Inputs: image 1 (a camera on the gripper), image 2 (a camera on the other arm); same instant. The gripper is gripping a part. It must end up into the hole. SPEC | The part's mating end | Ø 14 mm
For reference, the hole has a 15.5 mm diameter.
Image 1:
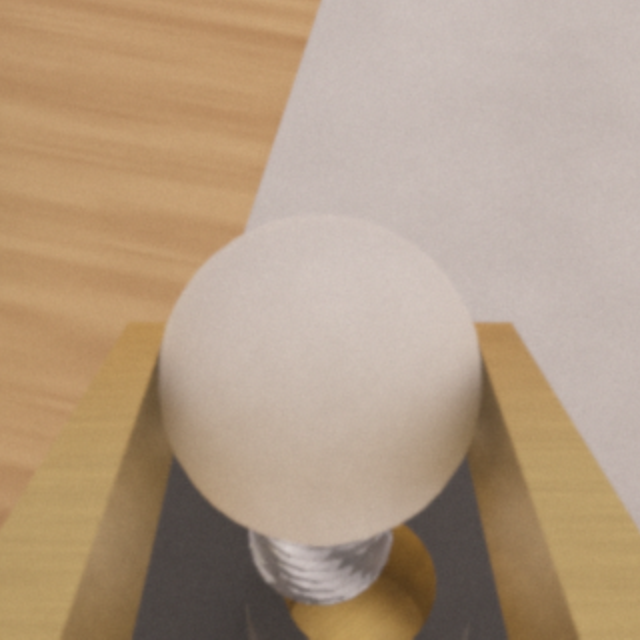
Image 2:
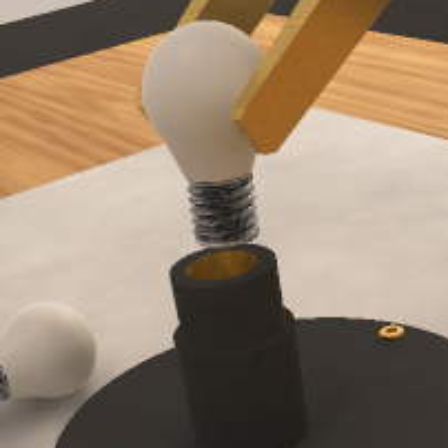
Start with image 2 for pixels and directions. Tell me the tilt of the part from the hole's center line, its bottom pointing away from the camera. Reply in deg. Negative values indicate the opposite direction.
-2
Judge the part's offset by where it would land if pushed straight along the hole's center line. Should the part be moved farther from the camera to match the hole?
Yes
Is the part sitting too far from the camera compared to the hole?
No
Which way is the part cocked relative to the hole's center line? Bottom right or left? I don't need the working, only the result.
left
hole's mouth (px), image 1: (359, 580)
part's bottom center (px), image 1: (320, 538)
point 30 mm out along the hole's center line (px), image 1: (368, 418)
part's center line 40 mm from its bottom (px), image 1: (320, 302)
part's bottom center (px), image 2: (227, 237)
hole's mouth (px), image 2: (222, 265)
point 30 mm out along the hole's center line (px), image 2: (197, 126)
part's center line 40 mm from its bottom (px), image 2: (200, 36)
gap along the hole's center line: 7.3 mm
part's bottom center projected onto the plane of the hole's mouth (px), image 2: (232, 269)
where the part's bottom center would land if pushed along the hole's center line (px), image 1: (320, 573)
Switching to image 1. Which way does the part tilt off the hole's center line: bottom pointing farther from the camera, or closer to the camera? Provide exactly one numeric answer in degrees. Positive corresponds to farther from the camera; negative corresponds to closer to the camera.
3
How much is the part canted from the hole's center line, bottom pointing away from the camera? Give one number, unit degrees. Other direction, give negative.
3
